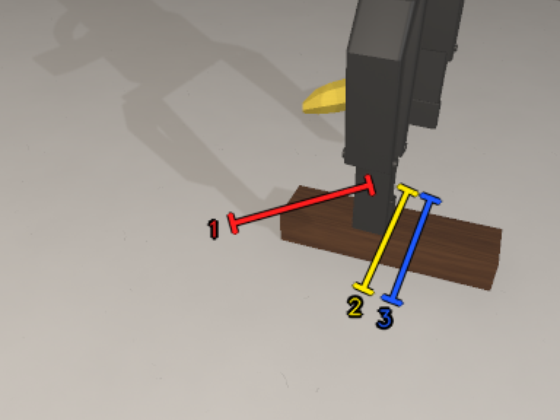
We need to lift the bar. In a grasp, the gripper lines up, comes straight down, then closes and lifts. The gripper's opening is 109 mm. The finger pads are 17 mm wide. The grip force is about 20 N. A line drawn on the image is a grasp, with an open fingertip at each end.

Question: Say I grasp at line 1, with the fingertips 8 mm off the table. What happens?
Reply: It slips out as the fingers close.
